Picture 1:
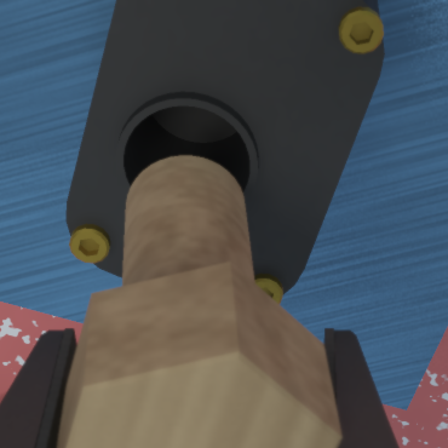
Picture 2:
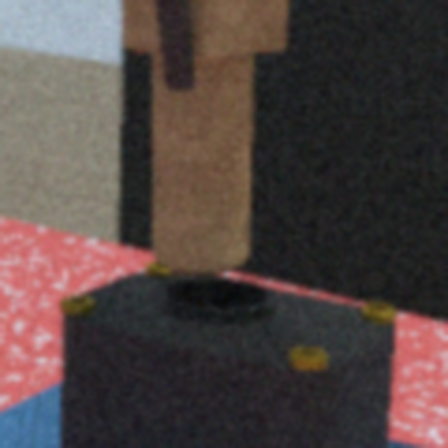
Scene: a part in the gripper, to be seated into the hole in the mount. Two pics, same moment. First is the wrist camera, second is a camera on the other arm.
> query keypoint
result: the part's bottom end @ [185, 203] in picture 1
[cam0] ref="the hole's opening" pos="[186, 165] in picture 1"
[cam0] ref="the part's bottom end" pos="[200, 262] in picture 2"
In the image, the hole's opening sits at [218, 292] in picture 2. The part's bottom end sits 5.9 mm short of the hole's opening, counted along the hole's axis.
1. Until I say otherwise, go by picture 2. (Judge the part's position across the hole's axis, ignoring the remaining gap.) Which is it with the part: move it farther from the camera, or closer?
Move it closer to the camera, 0.7 mm.
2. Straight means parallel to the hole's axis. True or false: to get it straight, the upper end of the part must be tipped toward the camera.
False
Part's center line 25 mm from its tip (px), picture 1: [188, 286]
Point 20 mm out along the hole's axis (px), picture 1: [175, 225]
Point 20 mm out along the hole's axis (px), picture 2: [222, 194]
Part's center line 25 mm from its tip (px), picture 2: [202, 141]
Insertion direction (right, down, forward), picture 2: [-0.03, 0.97, 0.23]
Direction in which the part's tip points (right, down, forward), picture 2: [-0.01, 0.95, 0.33]
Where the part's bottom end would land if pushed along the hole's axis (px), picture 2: [199, 291]
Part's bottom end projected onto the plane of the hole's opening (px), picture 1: [188, 186]
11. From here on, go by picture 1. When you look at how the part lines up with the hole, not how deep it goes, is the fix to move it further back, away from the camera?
No
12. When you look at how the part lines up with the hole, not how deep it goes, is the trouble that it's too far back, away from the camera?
Yes
